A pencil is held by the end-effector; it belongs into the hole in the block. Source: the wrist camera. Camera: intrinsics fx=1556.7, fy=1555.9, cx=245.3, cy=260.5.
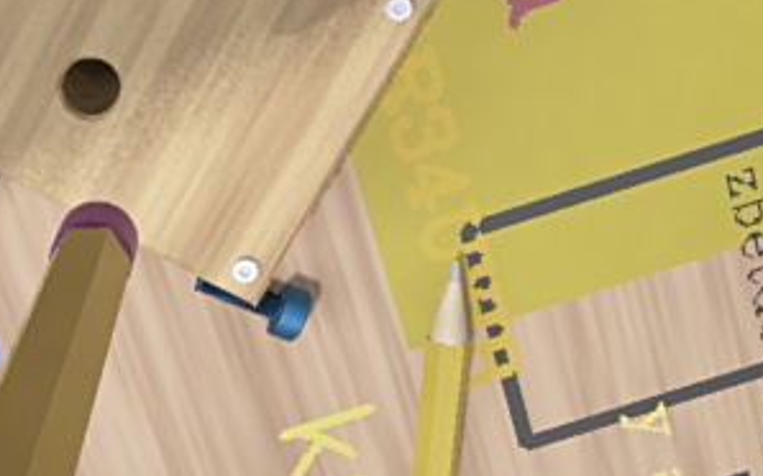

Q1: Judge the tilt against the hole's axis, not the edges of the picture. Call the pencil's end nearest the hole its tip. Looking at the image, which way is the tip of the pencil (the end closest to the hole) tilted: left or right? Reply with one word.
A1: right
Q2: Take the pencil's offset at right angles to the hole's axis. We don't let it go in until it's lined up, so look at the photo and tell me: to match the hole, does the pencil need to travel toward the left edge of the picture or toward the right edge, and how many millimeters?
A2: Toward the left edge, 3.0 mm
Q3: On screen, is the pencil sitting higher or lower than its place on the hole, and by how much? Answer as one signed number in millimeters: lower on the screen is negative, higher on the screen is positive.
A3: -0.9 mm
